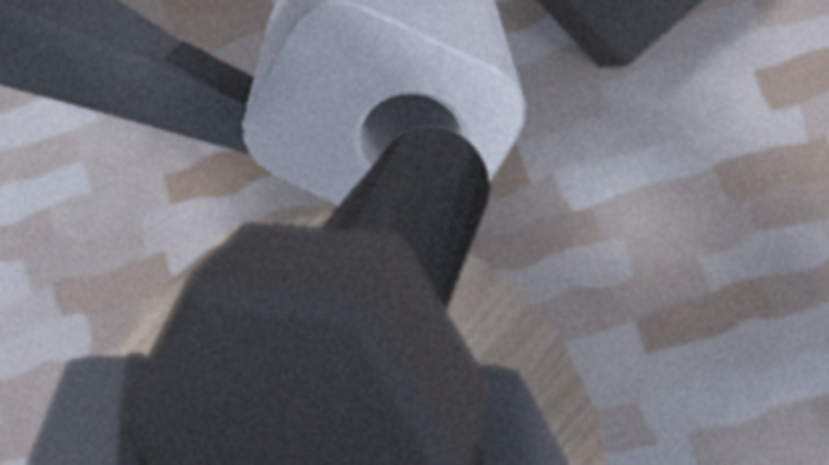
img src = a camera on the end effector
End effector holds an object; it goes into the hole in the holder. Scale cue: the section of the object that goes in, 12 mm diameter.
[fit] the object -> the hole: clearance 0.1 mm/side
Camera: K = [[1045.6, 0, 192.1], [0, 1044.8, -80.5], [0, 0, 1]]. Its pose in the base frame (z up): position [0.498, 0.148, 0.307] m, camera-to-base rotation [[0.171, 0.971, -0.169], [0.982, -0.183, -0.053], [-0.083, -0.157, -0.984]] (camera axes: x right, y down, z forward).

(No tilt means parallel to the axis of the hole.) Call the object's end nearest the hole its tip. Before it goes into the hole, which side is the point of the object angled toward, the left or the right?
It's angled toward the right.
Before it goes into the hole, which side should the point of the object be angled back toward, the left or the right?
It should be angled back toward the left.
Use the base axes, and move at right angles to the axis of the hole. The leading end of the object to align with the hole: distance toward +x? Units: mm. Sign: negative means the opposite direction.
3
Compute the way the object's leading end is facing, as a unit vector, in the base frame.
[-0.15, 0.33, -0.93]
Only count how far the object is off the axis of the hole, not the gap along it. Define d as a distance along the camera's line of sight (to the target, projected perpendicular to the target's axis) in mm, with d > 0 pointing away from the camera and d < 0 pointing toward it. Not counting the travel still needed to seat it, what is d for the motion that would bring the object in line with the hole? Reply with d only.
4
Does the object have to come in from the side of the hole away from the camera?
No
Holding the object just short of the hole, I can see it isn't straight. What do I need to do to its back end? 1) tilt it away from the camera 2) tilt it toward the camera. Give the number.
1
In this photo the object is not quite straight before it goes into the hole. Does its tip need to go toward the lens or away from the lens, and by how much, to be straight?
Toward the lens, 14°
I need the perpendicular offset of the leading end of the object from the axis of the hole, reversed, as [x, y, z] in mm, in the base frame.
[3.0, -2.4, -1.8]
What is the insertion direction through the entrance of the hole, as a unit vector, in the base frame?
[-0.41, 0.16, -0.90]
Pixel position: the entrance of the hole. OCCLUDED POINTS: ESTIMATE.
(411, 142)
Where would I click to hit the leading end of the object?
(434, 178)
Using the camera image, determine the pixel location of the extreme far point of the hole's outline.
(415, 187)
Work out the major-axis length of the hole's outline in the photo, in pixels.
103 px
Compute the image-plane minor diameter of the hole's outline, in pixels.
90 px
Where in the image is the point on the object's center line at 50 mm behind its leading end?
(301, 408)
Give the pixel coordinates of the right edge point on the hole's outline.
(462, 140)
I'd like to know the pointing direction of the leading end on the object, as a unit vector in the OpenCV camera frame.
[0.38, -0.06, 0.92]
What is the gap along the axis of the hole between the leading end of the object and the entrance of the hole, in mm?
15 mm
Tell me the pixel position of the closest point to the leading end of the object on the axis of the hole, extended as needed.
(415, 208)
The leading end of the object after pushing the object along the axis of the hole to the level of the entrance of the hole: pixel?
(427, 114)
